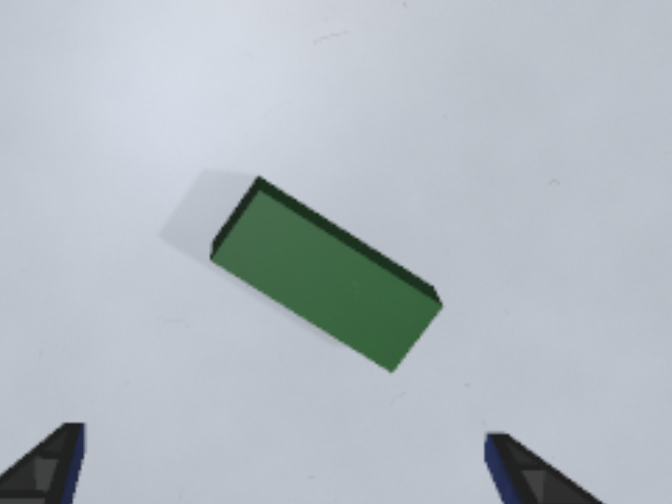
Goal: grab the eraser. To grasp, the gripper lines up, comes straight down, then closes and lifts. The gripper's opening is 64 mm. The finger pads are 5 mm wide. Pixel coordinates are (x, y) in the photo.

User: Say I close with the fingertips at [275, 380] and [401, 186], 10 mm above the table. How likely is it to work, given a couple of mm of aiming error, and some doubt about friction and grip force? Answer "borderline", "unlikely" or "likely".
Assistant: borderline
